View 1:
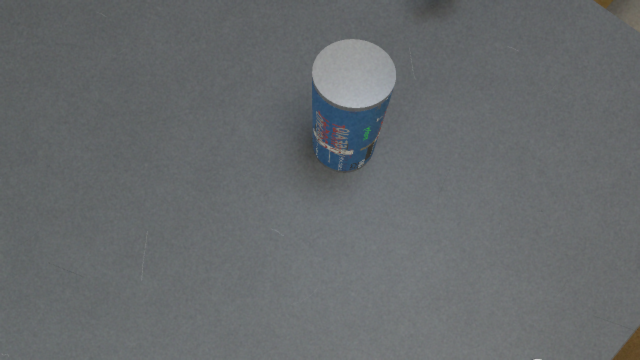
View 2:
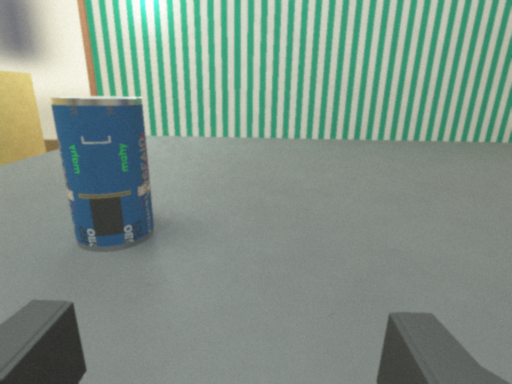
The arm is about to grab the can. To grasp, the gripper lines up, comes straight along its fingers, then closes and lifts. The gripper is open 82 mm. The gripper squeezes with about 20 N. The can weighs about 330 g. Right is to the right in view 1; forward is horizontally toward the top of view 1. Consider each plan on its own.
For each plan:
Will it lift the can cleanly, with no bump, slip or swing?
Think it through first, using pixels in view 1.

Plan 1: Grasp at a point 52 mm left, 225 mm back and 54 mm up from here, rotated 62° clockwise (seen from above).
Open fingertips: (357, 125) and (394, 46)
Their height above the table: 118 mm
Way in: clear.
The fingers overlap it by 13 mm from their tips.
They meet a corner or a slope.
That's too steep for friction to hold.
Answer: No.

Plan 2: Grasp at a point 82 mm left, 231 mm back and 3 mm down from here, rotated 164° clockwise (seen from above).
Open fingertips: (299, 104) and (373, 151)
Their height above the table: 61 mm
Way in: clear.
The fingers overlap it by 14 mm from their tips.
They meet a corner or a slope.
That's too steep for friction to hold.
Answer: No.
